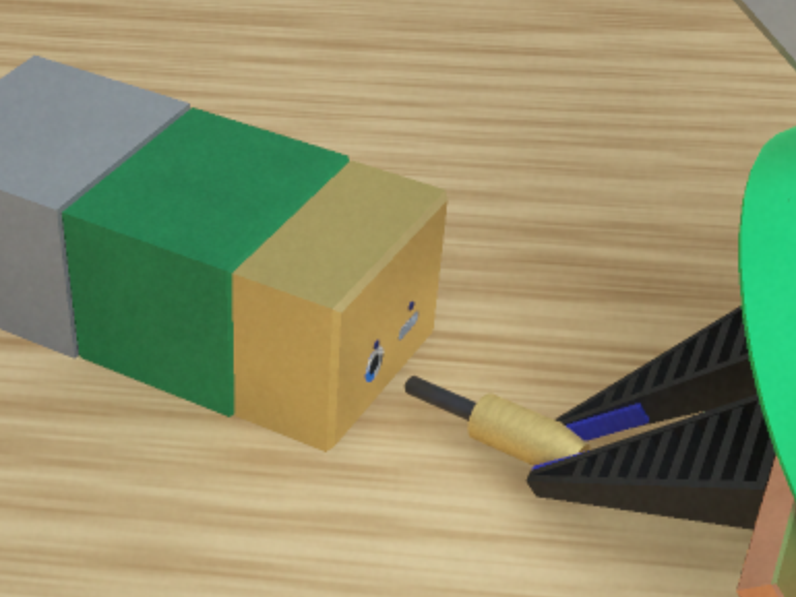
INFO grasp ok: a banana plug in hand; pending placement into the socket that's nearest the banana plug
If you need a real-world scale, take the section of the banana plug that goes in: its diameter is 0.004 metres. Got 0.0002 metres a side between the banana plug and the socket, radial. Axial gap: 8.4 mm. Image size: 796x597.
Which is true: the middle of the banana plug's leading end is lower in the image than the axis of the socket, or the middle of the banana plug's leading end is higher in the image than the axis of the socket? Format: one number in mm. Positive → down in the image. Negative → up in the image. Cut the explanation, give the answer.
1

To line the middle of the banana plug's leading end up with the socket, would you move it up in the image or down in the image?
up

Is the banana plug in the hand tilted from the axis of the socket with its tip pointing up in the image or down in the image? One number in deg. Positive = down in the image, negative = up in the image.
-3

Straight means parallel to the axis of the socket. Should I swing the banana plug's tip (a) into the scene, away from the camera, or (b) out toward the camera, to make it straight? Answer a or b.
b

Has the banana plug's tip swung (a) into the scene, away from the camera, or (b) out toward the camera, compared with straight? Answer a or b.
a
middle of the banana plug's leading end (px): x=408, y=383
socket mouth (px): x=374, y=364
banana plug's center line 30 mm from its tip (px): x=533, y=438
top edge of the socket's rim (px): x=378, y=354
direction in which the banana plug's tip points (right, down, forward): [-0.75, -0.44, 0.50]
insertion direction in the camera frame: [-0.85, -0.39, 0.35]
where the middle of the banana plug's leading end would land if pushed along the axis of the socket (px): x=372, y=370
